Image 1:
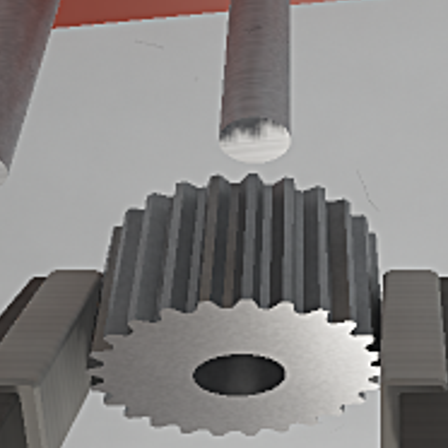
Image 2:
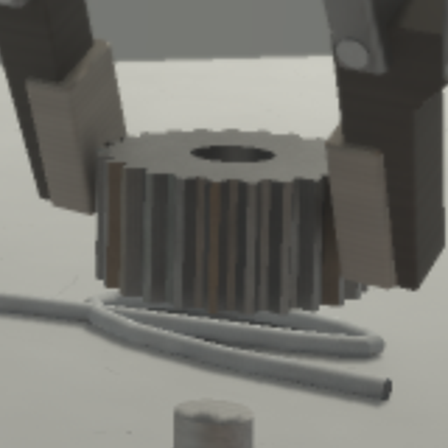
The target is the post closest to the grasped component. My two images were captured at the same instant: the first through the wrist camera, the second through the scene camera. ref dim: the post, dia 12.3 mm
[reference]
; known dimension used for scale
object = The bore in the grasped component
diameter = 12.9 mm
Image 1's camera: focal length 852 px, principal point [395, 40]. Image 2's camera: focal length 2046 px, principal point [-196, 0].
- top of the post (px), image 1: [254, 140]
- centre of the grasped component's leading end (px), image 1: [246, 255]
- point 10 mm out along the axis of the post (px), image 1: [252, 187]
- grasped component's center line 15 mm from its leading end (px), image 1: [241, 345]
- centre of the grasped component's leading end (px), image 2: [230, 278]
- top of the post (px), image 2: [213, 412]
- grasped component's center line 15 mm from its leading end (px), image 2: [232, 183]
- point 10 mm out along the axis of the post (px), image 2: [214, 349]
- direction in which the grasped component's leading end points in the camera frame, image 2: [0.00, 0.99, 0.13]
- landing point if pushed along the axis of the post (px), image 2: [227, 408]
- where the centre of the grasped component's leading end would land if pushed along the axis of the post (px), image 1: [250, 151]
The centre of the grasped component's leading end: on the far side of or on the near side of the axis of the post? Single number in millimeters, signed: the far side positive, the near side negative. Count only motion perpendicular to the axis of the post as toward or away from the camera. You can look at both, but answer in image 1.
3.0
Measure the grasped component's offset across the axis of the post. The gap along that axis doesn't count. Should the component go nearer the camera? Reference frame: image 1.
Yes
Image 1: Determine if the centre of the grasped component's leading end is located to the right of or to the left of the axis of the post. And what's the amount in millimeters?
left, 0.6 mm
